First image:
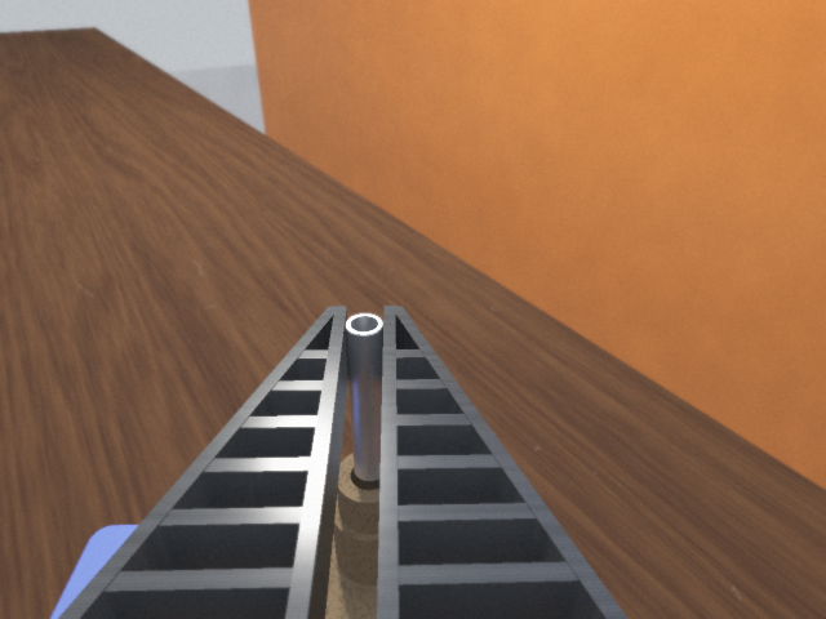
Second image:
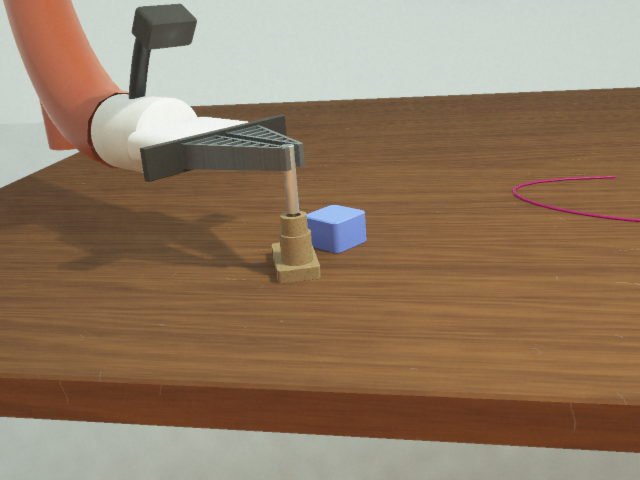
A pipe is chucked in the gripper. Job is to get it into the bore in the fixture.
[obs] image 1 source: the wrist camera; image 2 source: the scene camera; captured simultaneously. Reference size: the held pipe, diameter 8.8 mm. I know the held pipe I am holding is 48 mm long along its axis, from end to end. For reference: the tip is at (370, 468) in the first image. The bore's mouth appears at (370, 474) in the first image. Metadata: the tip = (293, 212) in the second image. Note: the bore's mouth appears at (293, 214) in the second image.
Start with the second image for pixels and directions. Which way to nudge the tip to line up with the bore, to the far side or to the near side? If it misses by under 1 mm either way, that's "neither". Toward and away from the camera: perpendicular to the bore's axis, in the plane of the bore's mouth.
neither
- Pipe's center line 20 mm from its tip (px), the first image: (368, 414)
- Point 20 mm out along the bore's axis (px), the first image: (368, 421)
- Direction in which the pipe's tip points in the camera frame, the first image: [-0.01, 0.84, 0.55]
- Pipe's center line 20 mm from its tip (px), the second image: (290, 184)
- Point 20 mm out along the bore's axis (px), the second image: (290, 187)
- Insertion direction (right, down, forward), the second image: [0.07, 0.94, 0.33]
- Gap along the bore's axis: 2.1 mm
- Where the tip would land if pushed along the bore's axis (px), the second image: (293, 214)
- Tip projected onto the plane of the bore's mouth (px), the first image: (370, 473)
